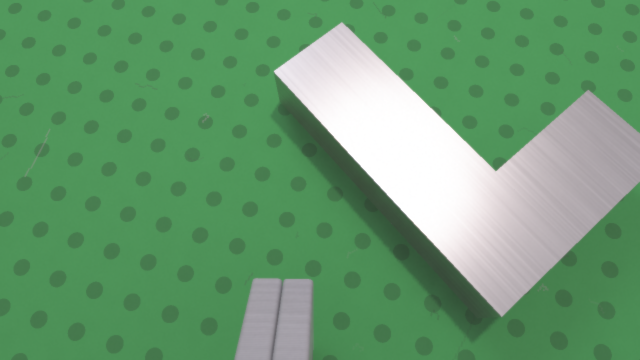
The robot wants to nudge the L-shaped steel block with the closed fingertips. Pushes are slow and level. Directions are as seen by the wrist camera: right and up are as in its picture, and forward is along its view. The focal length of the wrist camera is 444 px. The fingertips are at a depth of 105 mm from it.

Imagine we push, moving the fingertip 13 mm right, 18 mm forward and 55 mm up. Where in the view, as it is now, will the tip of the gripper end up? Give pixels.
(338, 91)

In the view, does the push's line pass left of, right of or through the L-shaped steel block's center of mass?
Left of it

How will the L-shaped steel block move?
It slides, and turns clockwise by about 20° (seen from above).

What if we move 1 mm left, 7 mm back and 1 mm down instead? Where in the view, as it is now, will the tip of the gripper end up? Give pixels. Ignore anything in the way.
(275, 324)

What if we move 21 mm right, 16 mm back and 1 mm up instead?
(381, 327)

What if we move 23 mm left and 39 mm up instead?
(189, 143)

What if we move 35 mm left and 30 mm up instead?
(136, 181)
